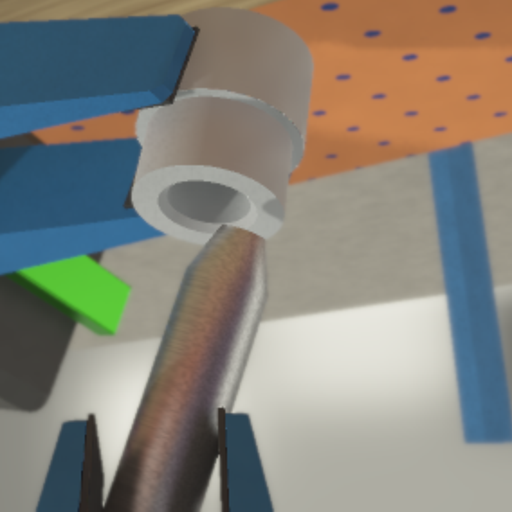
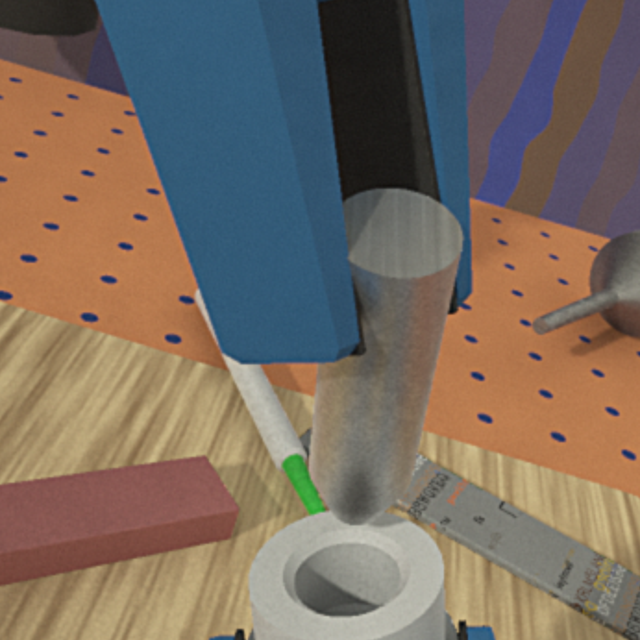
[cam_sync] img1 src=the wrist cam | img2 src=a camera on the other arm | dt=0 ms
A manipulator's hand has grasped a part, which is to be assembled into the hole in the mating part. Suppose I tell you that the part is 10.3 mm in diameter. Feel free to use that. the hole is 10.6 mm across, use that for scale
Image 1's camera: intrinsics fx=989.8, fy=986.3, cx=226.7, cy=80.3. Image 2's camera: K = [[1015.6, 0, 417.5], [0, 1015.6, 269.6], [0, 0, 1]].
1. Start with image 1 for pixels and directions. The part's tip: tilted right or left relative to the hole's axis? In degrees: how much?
Right, 9°

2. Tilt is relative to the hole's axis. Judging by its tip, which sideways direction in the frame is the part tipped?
Right

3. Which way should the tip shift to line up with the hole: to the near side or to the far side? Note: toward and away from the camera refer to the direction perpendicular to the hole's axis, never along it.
Far side

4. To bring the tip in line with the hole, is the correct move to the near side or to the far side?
Far side

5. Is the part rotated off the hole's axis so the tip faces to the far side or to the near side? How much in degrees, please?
Near side, 19°

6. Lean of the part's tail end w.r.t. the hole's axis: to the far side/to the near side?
Far side
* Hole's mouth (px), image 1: [207, 208]
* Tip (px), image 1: [243, 233]
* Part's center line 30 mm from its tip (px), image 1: [158, 490]
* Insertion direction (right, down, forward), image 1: [0.14, -0.78, 0.61]
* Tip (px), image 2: [355, 500]
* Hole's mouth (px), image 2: [346, 570]
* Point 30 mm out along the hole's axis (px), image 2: [328, 299]
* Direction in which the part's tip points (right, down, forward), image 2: [-0.13, 0.71, 0.69]
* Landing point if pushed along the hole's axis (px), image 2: [357, 533]
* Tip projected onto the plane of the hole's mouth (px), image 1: [247, 203]

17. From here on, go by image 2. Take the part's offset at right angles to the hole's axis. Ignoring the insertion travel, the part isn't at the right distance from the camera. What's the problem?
It's too far from the camera.

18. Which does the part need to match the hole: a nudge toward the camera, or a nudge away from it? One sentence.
It needs a nudge toward the camera.
